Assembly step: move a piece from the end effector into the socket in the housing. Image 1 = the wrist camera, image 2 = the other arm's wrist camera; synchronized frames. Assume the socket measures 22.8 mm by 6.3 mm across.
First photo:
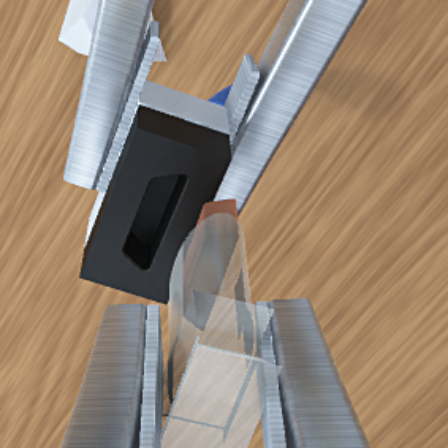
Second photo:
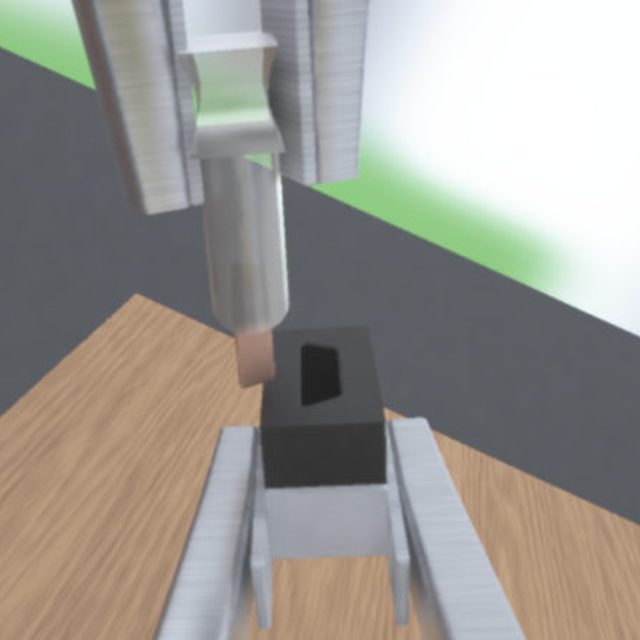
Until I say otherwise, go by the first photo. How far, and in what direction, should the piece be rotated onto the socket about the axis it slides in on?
4 degrees clockwise
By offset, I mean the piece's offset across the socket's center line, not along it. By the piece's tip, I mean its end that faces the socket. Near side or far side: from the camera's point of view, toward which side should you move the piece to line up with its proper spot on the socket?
Near side
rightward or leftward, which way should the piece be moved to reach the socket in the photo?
leftward
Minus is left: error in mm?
10.1 mm
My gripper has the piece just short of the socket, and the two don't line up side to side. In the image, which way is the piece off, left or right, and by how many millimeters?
Right, 10.1 mm
